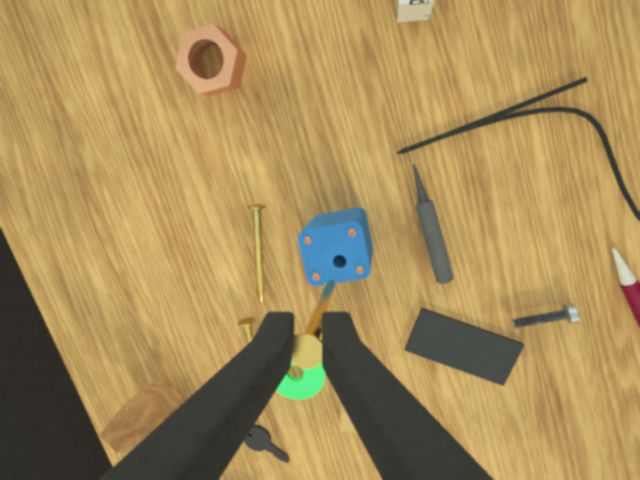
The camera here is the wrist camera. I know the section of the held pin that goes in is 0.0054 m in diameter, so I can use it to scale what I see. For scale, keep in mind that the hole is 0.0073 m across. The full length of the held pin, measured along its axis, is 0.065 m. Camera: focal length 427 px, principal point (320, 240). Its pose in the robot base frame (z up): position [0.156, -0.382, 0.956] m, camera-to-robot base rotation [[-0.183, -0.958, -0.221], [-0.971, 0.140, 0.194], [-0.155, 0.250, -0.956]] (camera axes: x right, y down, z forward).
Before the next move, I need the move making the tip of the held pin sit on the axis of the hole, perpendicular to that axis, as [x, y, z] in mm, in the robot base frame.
[-0.8, 0.4, 0.0]
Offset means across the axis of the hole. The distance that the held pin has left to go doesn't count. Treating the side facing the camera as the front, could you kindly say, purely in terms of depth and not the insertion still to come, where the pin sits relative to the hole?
In front of it
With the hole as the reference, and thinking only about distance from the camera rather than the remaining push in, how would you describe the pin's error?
Closer to the camera than the target
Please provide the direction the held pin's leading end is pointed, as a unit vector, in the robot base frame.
[0.00, 0.00, -1.00]
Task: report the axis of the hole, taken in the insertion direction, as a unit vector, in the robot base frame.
[0.00, 0.00, -1.00]
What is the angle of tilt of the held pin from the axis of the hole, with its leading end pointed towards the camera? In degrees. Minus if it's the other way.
0
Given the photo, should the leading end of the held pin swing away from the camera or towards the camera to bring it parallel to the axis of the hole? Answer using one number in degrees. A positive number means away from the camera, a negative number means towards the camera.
0
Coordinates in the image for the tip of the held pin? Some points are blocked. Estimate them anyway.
(332, 280)
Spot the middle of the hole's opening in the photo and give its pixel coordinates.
(339, 261)
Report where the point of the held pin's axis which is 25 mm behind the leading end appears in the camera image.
(324, 301)
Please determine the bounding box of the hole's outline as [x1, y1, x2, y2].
[332, 254, 346, 268]
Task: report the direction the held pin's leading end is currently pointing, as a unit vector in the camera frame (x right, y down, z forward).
[0.16, -0.25, 0.96]
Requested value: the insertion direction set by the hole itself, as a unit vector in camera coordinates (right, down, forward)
[0.15, -0.25, 0.96]
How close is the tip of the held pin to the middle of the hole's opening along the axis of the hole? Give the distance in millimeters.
31 mm
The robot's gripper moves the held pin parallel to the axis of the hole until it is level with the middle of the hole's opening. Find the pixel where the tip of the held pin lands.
(340, 260)
